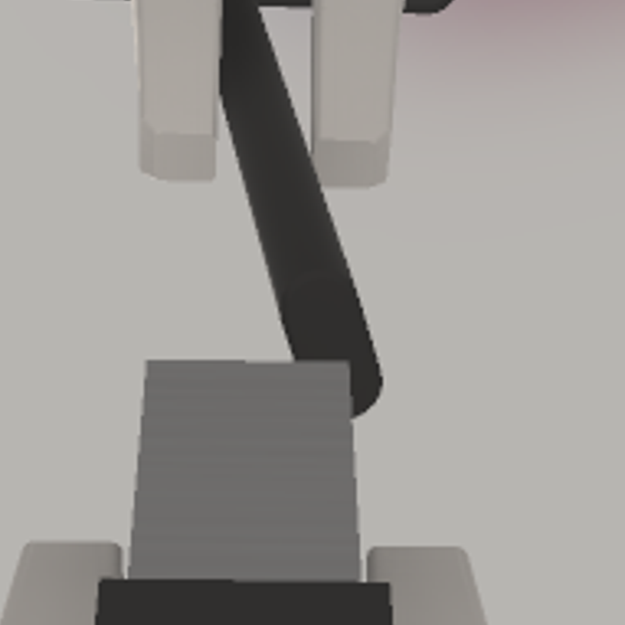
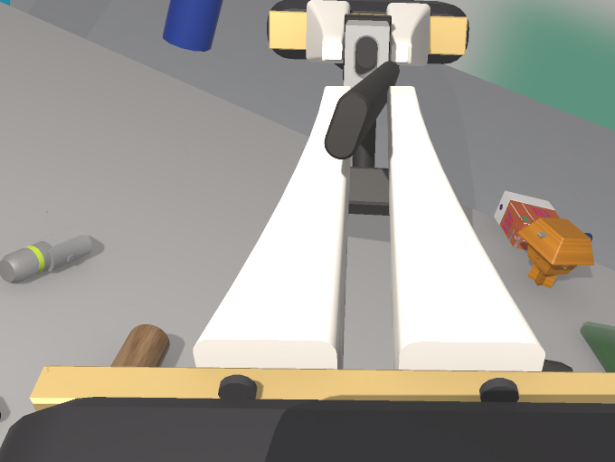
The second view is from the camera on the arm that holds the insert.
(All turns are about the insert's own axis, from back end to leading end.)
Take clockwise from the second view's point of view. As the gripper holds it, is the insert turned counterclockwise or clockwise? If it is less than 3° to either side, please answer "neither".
clockwise
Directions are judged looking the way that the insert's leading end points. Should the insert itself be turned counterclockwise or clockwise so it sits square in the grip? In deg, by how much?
counterclockwise, 20°
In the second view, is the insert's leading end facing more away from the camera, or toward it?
away
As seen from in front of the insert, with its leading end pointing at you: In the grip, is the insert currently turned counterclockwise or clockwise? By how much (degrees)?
counterclockwise, 20°
